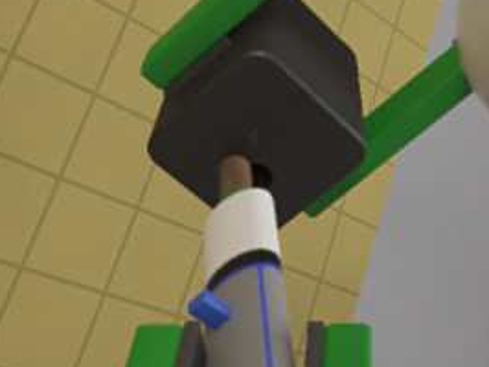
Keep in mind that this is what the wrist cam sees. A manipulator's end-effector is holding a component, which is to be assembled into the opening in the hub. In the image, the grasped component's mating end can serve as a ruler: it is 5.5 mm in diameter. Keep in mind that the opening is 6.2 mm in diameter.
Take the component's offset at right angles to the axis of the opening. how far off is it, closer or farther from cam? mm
closer, 2.4 mm
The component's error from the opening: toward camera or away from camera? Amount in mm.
Toward camera, 2.4 mm.
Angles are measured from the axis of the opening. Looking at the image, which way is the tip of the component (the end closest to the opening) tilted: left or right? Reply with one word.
left
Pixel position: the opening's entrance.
(255, 177)
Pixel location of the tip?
(234, 168)
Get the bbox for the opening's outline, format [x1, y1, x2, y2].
[238, 163, 272, 192]
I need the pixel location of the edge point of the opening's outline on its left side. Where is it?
(238, 175)
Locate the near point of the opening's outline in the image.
(257, 163)
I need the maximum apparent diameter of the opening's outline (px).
35 px
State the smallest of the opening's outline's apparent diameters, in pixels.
29 px
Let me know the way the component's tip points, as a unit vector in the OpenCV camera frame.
[-0.19, -0.44, 0.88]
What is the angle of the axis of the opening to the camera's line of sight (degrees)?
33.5°
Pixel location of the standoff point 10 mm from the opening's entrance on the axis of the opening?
(251, 210)
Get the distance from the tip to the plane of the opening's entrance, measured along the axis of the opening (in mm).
1.5 mm
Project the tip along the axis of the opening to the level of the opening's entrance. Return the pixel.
(235, 164)
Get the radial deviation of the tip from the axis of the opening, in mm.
4.5 mm
